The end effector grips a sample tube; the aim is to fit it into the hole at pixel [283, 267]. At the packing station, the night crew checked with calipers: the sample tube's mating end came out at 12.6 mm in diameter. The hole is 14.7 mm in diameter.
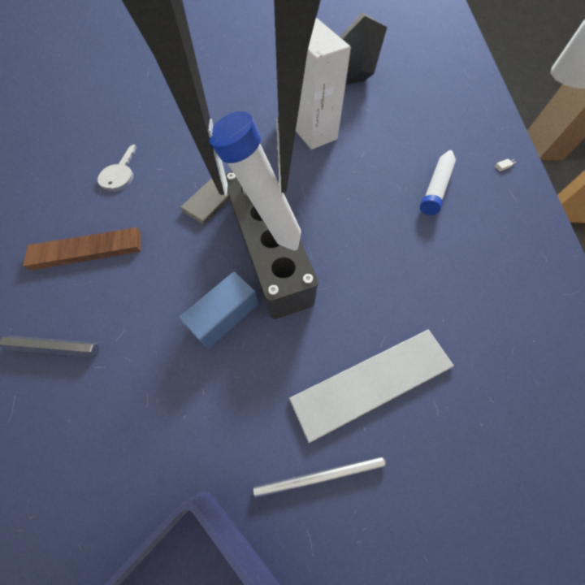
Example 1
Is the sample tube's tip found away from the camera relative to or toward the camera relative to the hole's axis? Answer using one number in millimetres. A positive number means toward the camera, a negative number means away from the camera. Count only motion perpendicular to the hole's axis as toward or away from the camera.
5.9
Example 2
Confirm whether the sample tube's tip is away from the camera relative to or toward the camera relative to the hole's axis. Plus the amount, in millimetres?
Toward, 5.9 mm
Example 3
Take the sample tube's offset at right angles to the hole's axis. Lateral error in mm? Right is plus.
6.8 mm
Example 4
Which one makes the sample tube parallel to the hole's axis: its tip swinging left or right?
Left
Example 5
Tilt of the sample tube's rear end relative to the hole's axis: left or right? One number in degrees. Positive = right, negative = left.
-17
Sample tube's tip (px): (295, 247)
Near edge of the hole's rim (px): (283, 278)
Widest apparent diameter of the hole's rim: 24 px
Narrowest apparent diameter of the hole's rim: 21 px
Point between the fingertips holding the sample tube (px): (253, 189)
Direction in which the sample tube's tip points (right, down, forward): [0.31, 0.42, 0.86]
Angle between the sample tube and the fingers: 18 degrees
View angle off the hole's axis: 30 degrees
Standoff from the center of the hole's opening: 29.3 mm
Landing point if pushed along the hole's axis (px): (295, 275)
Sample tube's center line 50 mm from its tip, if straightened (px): (295, 166)
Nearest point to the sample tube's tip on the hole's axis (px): (281, 238)
